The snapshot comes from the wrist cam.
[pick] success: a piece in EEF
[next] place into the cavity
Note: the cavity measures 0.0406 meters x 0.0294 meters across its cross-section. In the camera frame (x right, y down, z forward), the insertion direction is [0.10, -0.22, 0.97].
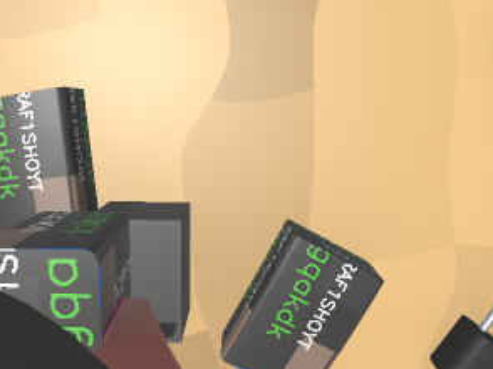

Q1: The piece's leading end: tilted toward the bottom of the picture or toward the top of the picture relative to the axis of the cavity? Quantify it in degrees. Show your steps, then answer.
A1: Leading end at (82, 278)
30 mm back along its center line: (59, 309)
If it were straight, that would be at (48, 315)
The difference has a component of 6.4 px toward the top of the picture
At about 3.88 px/mm, that's 6.4 / 3.88 = 1.6 mm
Its rear end leans asin(1.6 / 30) = 3° that way, so its leading end points toward the bottom of the picture
=> down, 3 deg
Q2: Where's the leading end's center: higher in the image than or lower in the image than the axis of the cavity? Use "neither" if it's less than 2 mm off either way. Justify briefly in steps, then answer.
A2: Leading end at (82, 278), cavity at (133, 282)
Gap along the axis ≈ 27.6 mm
Pushed straight in, it lands at (105, 253)
Its miss has a component of 28.1 px toward the top of the picture
Scale that way ≈ 2.81 px/mm
Offset = 28.1 / 2.81 = 10.0 mm
=> higher
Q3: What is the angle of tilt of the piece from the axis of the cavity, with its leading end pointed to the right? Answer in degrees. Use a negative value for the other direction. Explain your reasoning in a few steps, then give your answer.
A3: Leading end at (82, 278)
30 mm back along its center line: (59, 309)
If it were straight, that would be at (48, 315)
The difference has a component of 11.2 px to the right
At about 3.9 px/mm, that's 11.2 / 3.9 = 2.9 mm
Its rear end leans asin(2.9 / 30) = 6° that way, so its leading end points to the left
=> -6
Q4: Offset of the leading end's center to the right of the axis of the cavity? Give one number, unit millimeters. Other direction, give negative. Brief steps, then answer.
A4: Leading end at (82, 278), cavity at (133, 282)
Gap along the axis ≈ 27.6 mm
Pushed straight in, it lands at (105, 253)
Its miss has a component of 27.5 px to the left
Scale that way ≈ 2.86 px/mm
Offset = 27.5 / 2.86 = 9.6 mm
=> -9.6
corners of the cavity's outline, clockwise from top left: (89, 224), (175, 225), (176, 338), (95, 334)
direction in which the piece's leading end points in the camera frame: [0.00, -0.17, 0.99]
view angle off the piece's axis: 18 deg
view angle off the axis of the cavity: 21 deg
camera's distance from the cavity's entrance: 18.5 cm
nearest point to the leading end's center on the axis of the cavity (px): (115, 311)
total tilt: 6 deg
